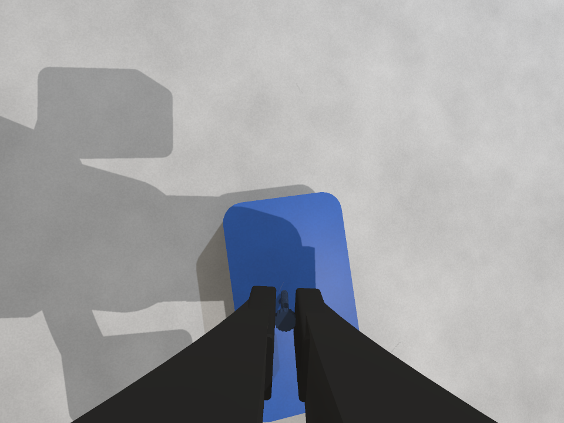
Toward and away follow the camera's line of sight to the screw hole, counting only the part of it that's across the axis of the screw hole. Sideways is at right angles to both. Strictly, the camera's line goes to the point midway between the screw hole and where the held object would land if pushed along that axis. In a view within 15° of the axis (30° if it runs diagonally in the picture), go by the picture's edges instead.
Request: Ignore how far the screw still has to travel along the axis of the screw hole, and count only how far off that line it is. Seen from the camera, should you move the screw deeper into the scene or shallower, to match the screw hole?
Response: Deeper
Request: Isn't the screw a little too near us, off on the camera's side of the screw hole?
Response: Yes
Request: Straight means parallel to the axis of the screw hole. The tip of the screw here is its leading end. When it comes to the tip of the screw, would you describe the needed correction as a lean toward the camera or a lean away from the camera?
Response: Away
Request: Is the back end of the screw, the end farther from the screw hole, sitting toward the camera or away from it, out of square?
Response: Away from it
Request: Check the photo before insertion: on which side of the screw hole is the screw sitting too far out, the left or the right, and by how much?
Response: The right, 2.3 mm
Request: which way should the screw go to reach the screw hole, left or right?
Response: left
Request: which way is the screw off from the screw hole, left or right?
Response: right
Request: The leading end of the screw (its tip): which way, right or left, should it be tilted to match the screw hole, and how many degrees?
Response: Left, 11.7°
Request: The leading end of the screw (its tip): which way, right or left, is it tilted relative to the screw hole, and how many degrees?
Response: Right, 11.7°
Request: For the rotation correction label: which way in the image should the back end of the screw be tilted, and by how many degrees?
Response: Right, 11.7°
